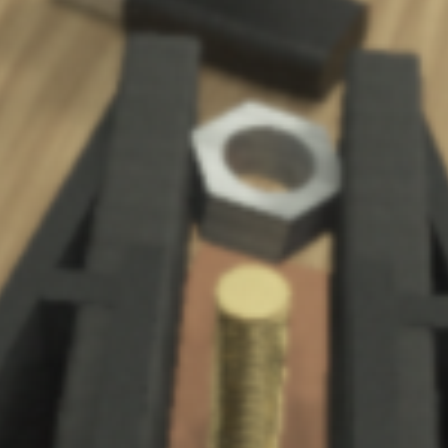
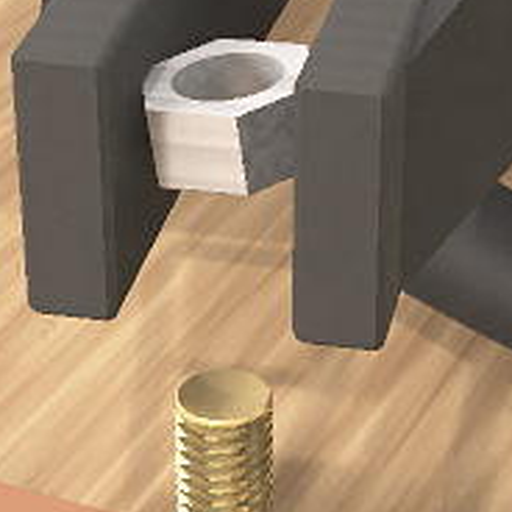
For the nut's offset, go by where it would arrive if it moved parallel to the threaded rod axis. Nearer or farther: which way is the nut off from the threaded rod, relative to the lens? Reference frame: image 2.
Farther

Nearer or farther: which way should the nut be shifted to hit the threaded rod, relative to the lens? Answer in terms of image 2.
Nearer

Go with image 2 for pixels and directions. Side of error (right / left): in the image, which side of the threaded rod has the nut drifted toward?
Right

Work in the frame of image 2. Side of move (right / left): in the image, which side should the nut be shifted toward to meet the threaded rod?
Left

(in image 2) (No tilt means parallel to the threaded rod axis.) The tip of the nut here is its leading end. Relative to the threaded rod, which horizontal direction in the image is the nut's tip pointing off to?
Right

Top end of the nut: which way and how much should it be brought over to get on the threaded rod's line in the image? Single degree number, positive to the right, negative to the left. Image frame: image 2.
7°

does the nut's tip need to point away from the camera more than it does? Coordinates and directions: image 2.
yes

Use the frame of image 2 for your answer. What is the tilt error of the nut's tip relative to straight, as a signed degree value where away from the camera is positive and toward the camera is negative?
-2°

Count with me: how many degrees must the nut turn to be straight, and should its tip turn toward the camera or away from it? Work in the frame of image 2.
2 degrees, away from the camera.
